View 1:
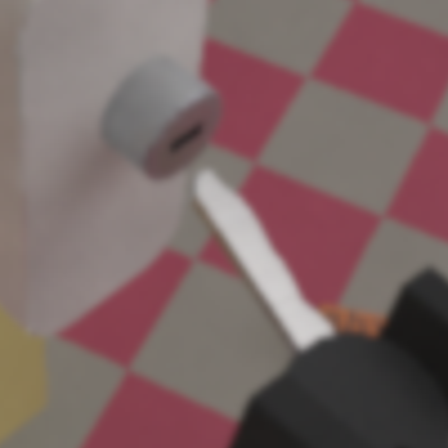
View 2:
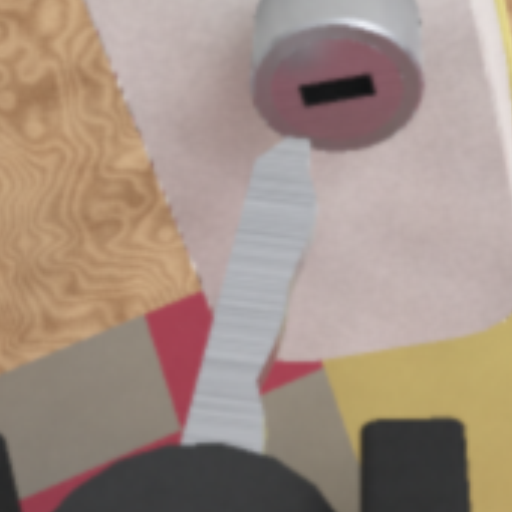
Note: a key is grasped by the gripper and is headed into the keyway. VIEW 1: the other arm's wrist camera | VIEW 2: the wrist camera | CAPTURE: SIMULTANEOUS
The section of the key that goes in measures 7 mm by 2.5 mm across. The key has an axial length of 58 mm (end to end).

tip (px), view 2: (299, 146)

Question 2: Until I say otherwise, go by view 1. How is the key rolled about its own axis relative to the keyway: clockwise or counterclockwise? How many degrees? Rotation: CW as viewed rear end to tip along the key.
clockwise, 12°

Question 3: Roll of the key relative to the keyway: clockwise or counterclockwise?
clockwise
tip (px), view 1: (201, 177)
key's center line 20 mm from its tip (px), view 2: (254, 330)
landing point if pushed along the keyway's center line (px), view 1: (169, 151)
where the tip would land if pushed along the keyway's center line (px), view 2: (301, 98)
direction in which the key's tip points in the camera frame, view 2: [0.11, -0.75, 0.66]
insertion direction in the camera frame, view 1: [-0.70, -0.60, 0.38]
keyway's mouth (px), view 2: (337, 90)
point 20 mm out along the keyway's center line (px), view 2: (335, 234)
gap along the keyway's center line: 7.0 mm

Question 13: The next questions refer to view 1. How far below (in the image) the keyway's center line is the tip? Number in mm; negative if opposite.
3.2

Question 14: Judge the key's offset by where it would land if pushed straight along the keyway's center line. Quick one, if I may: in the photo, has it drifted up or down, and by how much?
Down, 3.2 mm

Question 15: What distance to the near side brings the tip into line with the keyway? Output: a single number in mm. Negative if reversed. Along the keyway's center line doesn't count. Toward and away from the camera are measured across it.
-1.8

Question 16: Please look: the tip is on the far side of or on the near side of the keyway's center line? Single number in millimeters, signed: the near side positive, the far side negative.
1.8
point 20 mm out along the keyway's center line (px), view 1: (279, 212)
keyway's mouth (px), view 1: (185, 138)
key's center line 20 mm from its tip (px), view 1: (271, 280)
